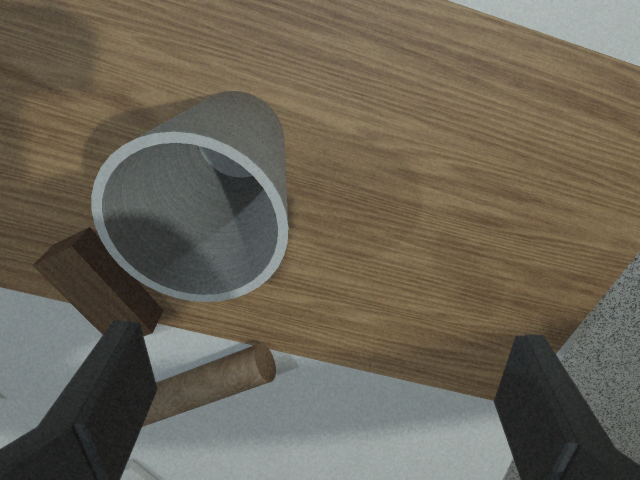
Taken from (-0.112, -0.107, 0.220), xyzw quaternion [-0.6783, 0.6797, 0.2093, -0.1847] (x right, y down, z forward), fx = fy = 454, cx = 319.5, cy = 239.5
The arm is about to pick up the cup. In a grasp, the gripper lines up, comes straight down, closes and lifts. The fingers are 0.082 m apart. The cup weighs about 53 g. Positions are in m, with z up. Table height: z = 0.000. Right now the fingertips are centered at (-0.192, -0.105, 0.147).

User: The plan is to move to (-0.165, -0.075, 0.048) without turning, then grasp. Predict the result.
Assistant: A finger hits the cup on the way in.
